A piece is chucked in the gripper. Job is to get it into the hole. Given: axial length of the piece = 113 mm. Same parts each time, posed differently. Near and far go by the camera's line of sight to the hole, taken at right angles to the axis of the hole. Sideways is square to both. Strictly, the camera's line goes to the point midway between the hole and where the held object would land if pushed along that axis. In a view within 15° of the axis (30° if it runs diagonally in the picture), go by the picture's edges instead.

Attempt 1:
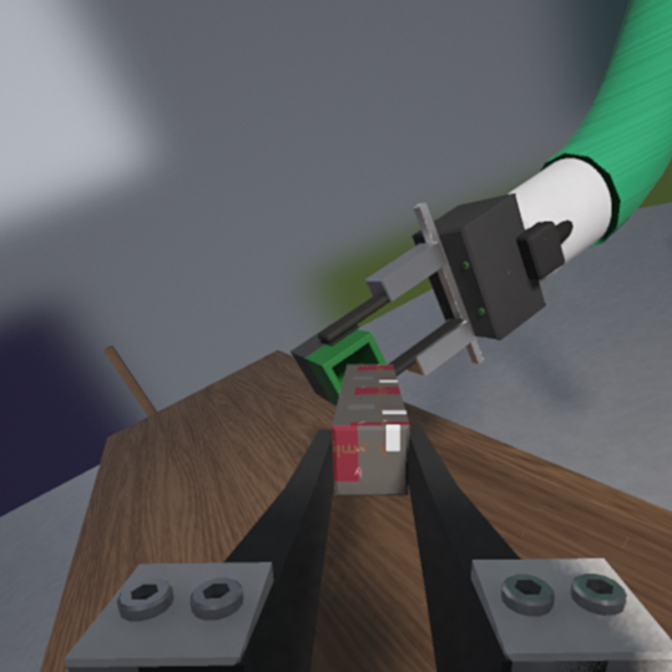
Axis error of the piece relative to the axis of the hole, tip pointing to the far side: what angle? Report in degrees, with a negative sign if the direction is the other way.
24.1
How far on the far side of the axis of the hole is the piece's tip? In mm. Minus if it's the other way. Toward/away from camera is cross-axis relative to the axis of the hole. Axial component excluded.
-8.6
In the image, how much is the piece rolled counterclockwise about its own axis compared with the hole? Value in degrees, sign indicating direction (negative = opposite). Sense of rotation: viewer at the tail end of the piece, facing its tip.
-28.2
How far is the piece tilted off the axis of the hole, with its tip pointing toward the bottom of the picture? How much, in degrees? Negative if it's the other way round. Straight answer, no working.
-11.1
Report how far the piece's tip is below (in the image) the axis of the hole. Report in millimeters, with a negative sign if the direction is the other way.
4.3
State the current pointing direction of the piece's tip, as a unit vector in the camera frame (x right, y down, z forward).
[-0.01, -0.34, 0.94]

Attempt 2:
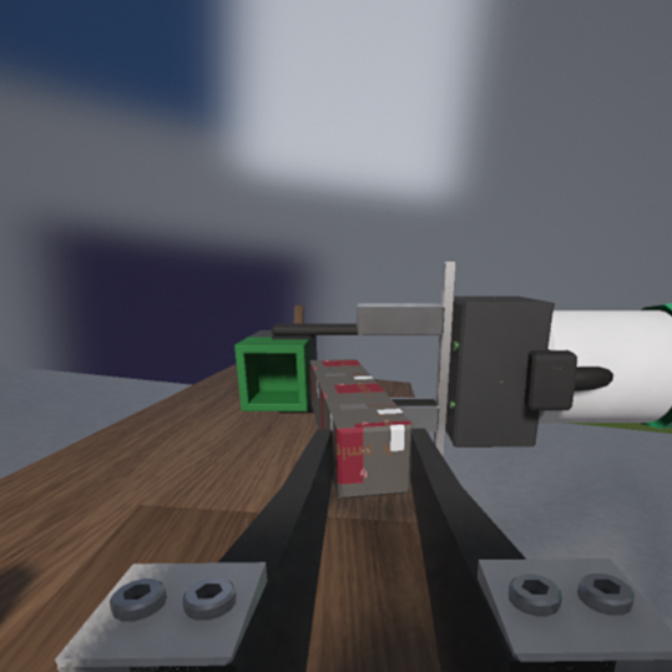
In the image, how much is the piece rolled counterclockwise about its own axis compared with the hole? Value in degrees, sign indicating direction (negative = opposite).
-0.3
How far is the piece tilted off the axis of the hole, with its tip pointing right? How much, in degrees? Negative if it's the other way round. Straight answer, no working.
-9.7
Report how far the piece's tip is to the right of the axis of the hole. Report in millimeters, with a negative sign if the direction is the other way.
29.5
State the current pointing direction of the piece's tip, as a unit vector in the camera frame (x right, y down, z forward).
[-0.20, -0.36, 0.91]
